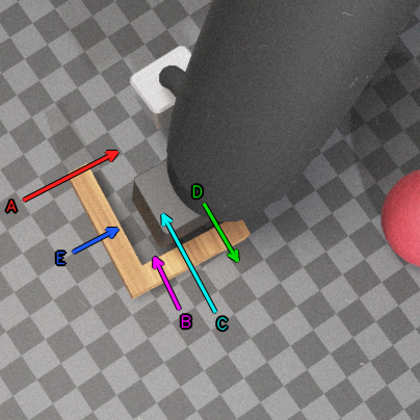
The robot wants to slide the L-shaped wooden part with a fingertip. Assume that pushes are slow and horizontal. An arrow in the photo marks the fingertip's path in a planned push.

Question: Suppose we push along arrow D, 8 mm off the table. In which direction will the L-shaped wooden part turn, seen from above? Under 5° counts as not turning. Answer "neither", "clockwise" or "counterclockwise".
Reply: clockwise
